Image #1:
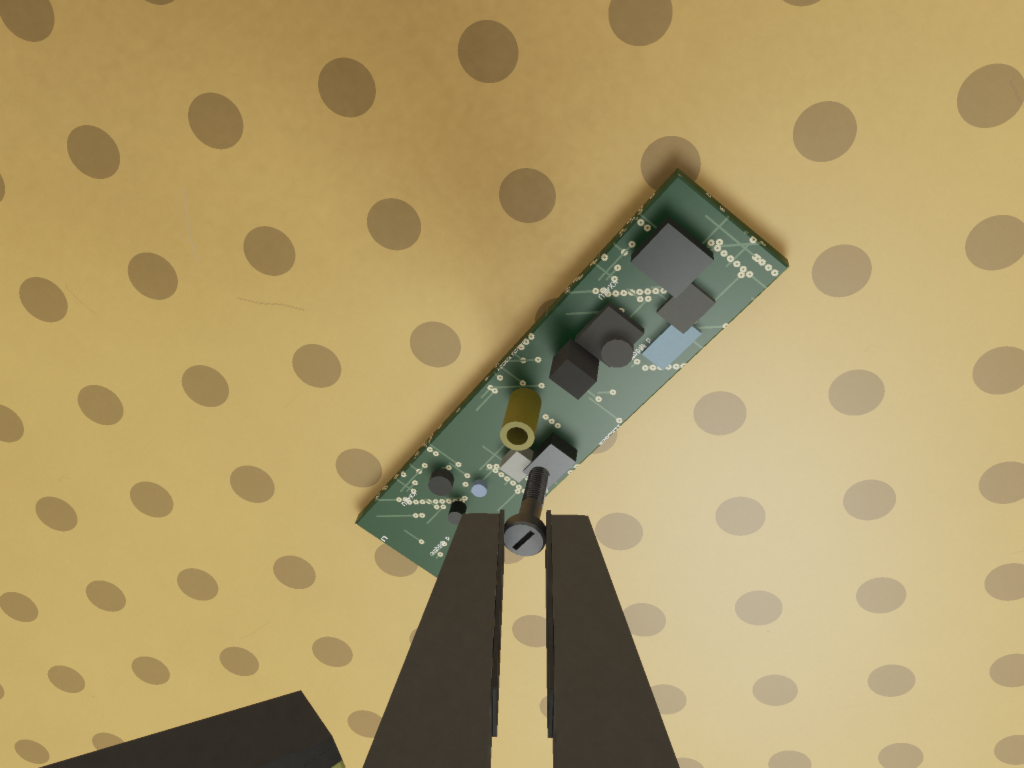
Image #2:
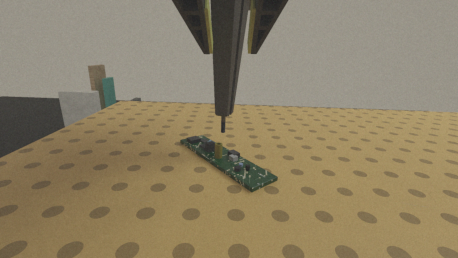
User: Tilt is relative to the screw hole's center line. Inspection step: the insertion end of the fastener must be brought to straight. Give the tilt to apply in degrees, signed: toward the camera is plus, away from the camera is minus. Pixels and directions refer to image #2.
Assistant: 2°
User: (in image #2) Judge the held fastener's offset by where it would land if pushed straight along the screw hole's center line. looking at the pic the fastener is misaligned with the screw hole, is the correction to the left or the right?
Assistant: to the left
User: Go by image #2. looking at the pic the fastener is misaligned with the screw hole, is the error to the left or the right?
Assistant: to the right
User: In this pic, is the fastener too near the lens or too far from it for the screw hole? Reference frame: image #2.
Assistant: Too far
